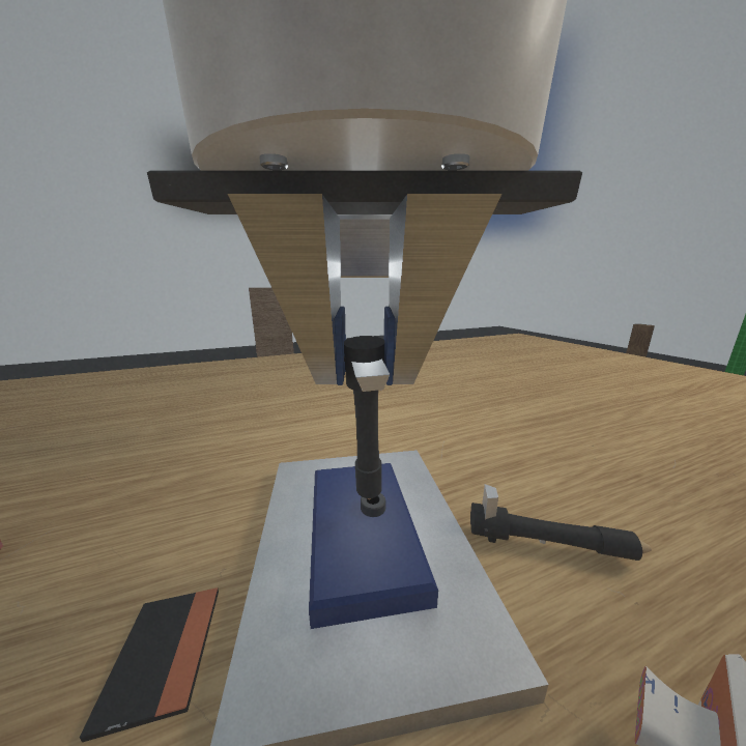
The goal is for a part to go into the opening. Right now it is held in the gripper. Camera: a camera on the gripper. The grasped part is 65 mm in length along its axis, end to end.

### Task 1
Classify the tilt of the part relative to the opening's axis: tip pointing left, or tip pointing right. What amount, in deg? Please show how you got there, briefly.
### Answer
Tip at (369,497)
50 mm back along its center line: (365,385)
If it were straight, that would be at (367,377)
The difference has a component of 2.1 px left
At about 2.98 px/mm, that's 2.1 / 2.98 = 0.7 mm
Its upper end leans asin(0.7 / 50) = 1° that way, so its tip points right
So: right, 1 degree
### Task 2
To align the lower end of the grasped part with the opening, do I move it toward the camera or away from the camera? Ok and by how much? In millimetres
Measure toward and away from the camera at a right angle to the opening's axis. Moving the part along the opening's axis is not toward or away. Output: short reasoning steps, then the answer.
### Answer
Tip at (369,497), opening at (373,499)
Gap along the axis ≈ 5.9 mm
Pushed straight in, it lands at (369,509)
Its miss has a component of 10.5 px toward the camera
Scale that way ≈ 1.8 px/mm
Offset = 10.5 / 1.8 = 5.8 mm
So: away, 5.8 mm
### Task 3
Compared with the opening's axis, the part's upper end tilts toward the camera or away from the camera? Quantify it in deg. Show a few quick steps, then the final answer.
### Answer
If it were straight, the part would be seen about 49° from end-on
It's seen about 41° from end-on
Its upper end leans 49 - 41 = 8° toward the camera, so its tip points away from the camera
So: toward, 8 degrees
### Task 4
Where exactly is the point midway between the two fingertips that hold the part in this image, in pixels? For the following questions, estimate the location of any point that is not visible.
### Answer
(364,374)
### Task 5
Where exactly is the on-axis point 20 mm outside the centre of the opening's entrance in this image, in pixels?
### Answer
(372,458)
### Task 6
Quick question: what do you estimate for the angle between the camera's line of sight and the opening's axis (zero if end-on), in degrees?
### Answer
49 degrees
